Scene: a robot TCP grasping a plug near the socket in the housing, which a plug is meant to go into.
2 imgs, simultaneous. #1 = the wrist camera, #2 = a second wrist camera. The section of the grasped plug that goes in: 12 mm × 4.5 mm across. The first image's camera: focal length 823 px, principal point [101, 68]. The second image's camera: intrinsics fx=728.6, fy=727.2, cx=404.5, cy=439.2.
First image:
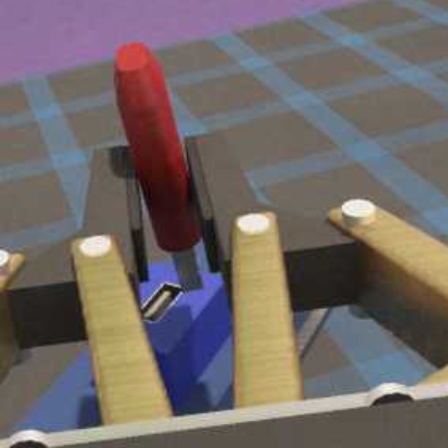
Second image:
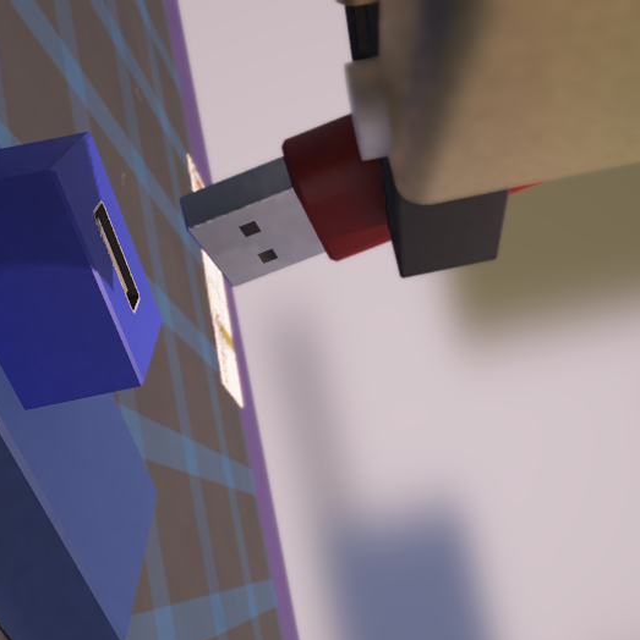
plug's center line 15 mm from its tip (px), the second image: [333, 196]
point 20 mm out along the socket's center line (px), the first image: [147, 223]
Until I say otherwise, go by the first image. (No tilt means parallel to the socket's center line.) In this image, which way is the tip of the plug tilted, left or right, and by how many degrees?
Right, 5.4 degrees
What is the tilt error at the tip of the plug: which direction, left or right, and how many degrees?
Right, 5.4°
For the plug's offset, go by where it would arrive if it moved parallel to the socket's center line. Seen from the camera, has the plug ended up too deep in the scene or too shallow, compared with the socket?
Too shallow
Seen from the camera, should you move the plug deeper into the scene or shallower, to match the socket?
Deeper
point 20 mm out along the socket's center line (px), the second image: [276, 226]
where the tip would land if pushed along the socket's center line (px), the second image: [92, 268]
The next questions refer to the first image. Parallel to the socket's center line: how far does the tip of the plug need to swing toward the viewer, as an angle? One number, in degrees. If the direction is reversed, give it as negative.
8.4
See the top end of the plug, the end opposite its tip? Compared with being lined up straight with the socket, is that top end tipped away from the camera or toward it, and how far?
Toward the camera, 8.4 degrees.
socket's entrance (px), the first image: [160, 302]
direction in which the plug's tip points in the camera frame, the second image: [-0.94, 0.34, 0.07]
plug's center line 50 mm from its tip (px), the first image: [133, 61]
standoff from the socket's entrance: 12.8 mm
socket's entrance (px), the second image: [117, 258]
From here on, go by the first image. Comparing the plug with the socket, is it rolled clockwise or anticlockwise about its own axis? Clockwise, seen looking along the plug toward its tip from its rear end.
anticlockwise
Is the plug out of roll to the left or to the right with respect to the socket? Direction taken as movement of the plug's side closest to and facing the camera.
right
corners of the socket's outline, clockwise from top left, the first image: [164, 283], [183, 288], [155, 322], [135, 316]
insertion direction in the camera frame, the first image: [0.16, 0.92, 0.36]
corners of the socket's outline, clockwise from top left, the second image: [101, 202], [139, 296], [132, 311], [93, 214]
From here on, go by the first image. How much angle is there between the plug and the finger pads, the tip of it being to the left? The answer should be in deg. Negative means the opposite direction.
-5.4
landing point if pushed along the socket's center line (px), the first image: [196, 321]
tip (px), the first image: [189, 270]
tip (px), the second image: [207, 245]
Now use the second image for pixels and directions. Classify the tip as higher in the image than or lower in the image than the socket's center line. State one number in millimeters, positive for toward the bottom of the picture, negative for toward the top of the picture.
0.6
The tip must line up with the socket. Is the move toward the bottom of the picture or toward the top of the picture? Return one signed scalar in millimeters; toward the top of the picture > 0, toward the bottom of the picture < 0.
0.6
